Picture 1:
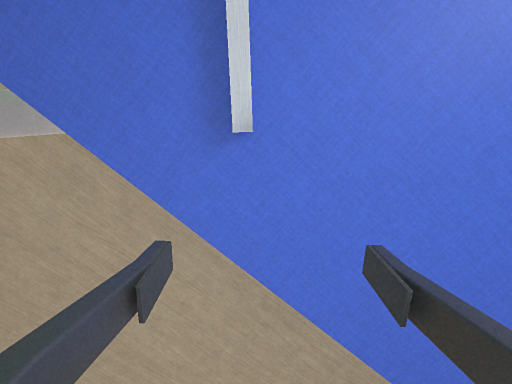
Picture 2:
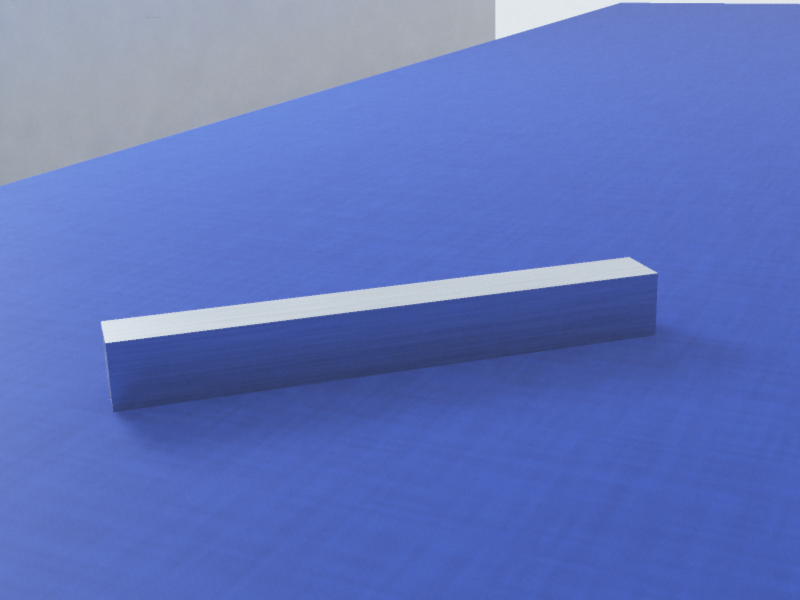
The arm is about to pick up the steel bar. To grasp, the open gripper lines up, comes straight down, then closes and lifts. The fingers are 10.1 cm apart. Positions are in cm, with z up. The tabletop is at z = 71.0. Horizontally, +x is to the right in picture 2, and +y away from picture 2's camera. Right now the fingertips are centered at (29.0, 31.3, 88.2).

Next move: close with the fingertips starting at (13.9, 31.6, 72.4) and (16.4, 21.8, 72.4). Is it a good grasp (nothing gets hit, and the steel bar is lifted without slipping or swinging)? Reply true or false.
true
